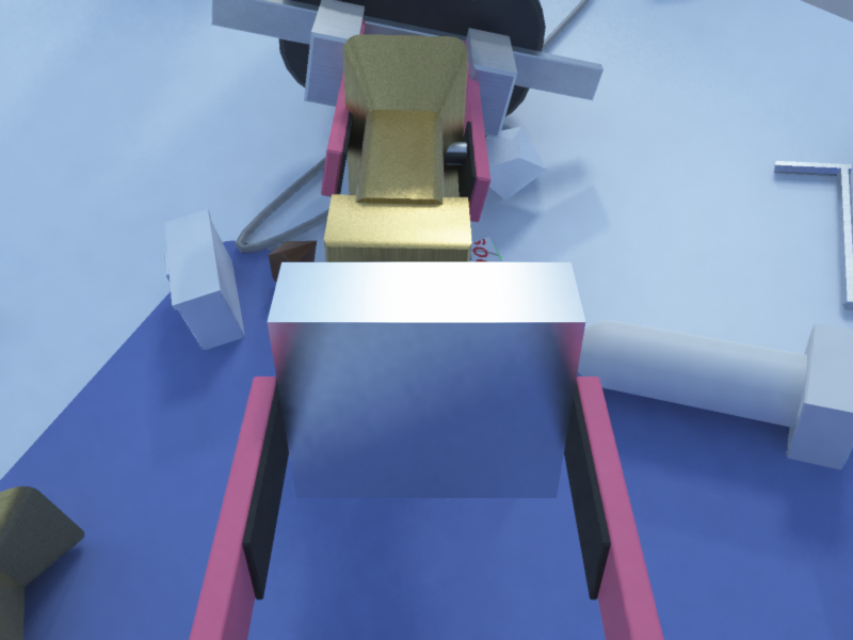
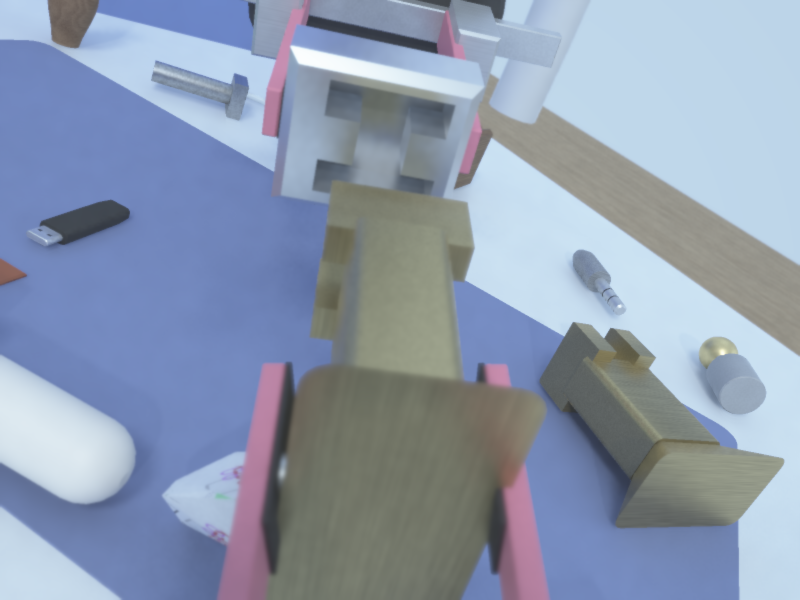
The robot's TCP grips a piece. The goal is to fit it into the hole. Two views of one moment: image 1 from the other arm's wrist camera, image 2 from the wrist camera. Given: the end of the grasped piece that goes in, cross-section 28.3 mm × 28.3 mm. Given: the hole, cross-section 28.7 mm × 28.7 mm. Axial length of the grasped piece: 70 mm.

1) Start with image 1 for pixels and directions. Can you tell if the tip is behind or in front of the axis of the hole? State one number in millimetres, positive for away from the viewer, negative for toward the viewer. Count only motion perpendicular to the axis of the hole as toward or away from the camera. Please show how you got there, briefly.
Image 1: tip at (397, 303), hole at (414, 345)
Image 2: tip at (388, 243), hole at (381, 149)
Let g be the gap along the axis, d the offset away from image 1's camera, and s the offset to the right in image 1
s ≈ -3.4 mm
In image 1 it looks 8.3 mm out along the axis: 0.66 g - 0.75 d - 0.01 s = 8.3
In image 2 it looks 20.2 mm out along the axis: 0.45 g + 0.88 d - 0.13 s = 20.2
Solving: g = 24.1 mm, d = 10.1 mm
Answer: +10.1

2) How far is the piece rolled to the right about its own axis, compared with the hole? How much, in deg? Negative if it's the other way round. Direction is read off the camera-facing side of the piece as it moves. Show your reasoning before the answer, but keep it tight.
Across its tip, its midline runs from (330, 302) to (464, 304)
Matched to the hole, that would run from (330, 303) to (464, 303)
So it's rolled about 1° to the right
Answer: +1

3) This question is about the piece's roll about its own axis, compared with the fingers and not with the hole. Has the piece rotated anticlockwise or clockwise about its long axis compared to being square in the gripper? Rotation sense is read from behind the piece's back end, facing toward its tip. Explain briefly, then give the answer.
Across its tip, its midline runs from (330, 302) to (464, 304)
Square in the fingers, that would run from (331, 292) to (462, 313)
So it's rolled about 10° clockwise
Answer: Clockwise
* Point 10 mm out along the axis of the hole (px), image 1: (415, 308)
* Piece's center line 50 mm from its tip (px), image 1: (403, 180)
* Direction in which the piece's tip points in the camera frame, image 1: [0.00, 0.63, -0.77]
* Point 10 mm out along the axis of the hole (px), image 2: (380, 170)
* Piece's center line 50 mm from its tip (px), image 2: (388, 413)
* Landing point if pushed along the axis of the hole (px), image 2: (388, 188)
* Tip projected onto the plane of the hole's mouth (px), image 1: (393, 386)
